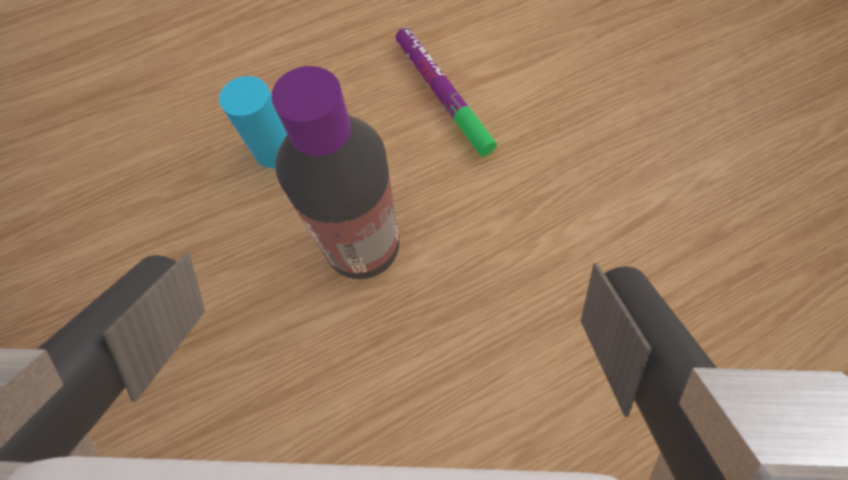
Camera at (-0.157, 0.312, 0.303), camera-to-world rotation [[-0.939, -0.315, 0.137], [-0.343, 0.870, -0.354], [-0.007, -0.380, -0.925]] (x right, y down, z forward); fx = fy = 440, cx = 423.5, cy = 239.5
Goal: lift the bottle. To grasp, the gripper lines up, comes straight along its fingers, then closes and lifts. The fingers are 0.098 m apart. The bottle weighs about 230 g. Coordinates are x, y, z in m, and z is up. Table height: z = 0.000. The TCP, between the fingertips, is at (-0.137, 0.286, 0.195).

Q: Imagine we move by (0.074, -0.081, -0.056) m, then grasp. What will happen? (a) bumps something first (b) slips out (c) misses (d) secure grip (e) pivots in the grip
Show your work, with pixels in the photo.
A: Open fingertips: (208, 106) and (421, 110)
Their height above the table: 0.139 m
Way in: clear.
The fingers overlap it by 0.033 m from their tips.
Width at the pads: 0.030 m
Once gripped, the pads press on it about 20° from head-on.
Weight: about 230 g
Center of mass: (346, 201)
The pads can hold that.
Answer: d

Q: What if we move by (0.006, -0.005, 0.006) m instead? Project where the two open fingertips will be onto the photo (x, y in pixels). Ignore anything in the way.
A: (174, 248) and (573, 257)

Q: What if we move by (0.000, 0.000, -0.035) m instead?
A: (249, 313) and (550, 321)

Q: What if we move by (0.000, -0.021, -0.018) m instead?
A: (262, 239) and (580, 246)

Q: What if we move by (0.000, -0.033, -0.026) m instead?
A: (287, 216) and (581, 222)

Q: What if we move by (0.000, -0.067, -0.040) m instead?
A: (337, 158) and (588, 163)

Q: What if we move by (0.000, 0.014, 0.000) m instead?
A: (167, 336) and (573, 347)

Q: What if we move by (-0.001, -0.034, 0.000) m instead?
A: (265, 174) and (616, 181)
